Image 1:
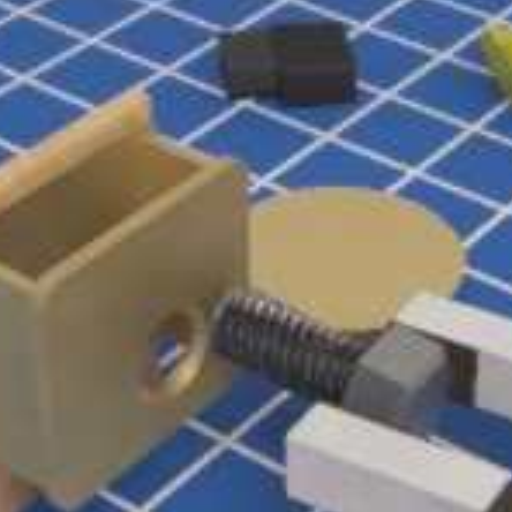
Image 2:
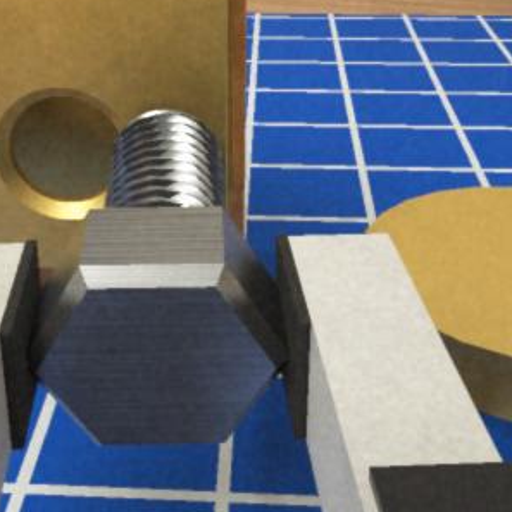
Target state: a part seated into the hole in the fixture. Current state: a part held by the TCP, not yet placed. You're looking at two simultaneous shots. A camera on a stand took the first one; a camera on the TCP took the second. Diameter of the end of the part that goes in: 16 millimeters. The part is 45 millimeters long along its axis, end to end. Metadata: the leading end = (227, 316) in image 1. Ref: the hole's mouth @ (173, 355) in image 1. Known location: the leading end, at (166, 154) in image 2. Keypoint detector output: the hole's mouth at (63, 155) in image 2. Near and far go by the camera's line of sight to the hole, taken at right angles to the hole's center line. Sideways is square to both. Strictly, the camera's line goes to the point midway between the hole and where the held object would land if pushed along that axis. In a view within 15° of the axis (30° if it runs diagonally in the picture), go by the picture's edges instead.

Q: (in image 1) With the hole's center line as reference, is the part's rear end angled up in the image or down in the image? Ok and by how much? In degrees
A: down, 1°
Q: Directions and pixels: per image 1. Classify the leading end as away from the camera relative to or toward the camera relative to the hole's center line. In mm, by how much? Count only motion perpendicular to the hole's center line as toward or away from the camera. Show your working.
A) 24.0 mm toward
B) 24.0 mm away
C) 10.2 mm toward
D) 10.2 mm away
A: Image 1: leading end at (227, 316), hole at (173, 355)
Image 2: leading end at (166, 154), hole at (63, 155)
Let g be the gap along the axis, d the offset away from image 1's camera, and s the offset downward in image 1
s ≈ -11.8 mm
In image 1 it looks 6.2 mm out along the axis: 0.86 g + 0.52 d + 0.01 s = 6.2
In image 2 it looks 13.1 mm across the axis (right is positive): 0.96 d - 0.28 s = 13.1
Solving: g = 1.2 mm, d = 10.2 mm
So: D
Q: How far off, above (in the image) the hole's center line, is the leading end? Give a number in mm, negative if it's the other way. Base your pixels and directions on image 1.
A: +11.8
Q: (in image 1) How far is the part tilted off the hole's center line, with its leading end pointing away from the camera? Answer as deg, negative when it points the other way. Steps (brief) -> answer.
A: Leading end at (227, 316)
30 mm back along its center line: (353, 381)
If it were straight, that would be at (347, 375)
The difference has a component of 9.1 px away from the camera
At about 2.23 px/mm, that's 9.1 / 2.23 = 4.1 mm
Its rear end leans asin(4.1 / 30) = 8° that way, so its leading end points toward the camera
So: -8
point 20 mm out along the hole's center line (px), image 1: (253, 396)
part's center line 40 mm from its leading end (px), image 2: (157, 336)
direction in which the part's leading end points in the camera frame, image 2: [-0.02, -0.51, 0.86]
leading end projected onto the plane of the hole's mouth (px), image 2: (167, 151)
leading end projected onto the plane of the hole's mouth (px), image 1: (222, 314)
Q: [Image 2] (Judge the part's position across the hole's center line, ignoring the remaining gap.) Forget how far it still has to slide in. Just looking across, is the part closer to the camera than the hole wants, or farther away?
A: closer
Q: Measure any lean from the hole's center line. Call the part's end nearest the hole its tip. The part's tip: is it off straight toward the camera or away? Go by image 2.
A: Toward, by 4°.
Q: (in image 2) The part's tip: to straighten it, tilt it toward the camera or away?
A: Away, by 4°.
